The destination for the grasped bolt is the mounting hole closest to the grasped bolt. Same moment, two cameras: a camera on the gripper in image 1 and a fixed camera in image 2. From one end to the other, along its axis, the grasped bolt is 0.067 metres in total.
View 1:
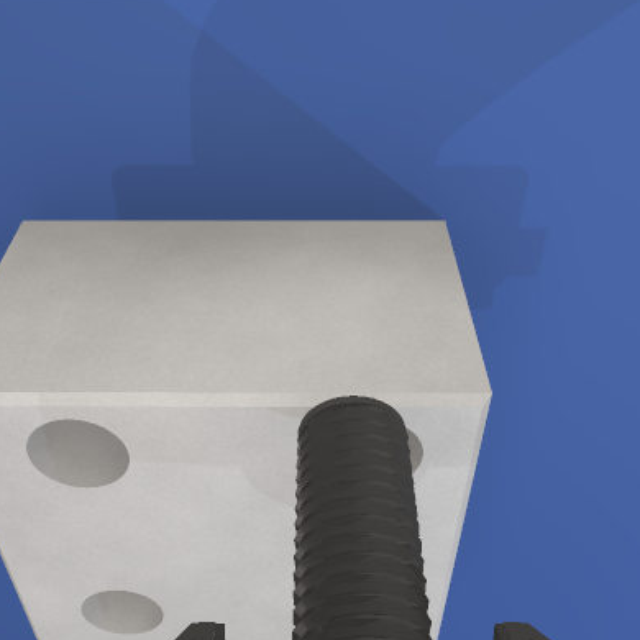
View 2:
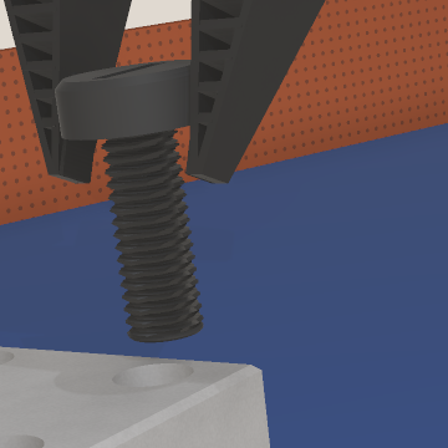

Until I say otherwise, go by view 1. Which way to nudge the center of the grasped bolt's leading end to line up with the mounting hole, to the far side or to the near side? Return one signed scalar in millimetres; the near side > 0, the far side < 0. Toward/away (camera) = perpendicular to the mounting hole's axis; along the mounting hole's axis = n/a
-14.5
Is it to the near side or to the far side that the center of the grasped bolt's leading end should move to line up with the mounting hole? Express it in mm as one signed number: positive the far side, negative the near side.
14.5
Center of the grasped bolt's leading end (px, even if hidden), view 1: (351,431)
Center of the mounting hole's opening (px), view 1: (371,455)
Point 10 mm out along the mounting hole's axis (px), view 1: (375,496)
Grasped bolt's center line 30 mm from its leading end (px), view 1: (359,579)
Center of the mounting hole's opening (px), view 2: (152,374)
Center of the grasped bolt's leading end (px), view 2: (166,332)
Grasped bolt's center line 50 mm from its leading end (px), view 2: (139,138)
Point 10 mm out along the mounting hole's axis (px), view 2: (148,335)
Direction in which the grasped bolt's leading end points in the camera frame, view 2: [0.14, 0.97, 0.18]
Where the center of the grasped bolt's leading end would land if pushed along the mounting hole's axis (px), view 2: (169,358)
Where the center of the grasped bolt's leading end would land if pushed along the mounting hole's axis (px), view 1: (350,405)
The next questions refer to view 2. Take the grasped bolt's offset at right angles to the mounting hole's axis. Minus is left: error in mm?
4.6 mm
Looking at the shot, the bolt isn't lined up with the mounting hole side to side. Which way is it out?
Right
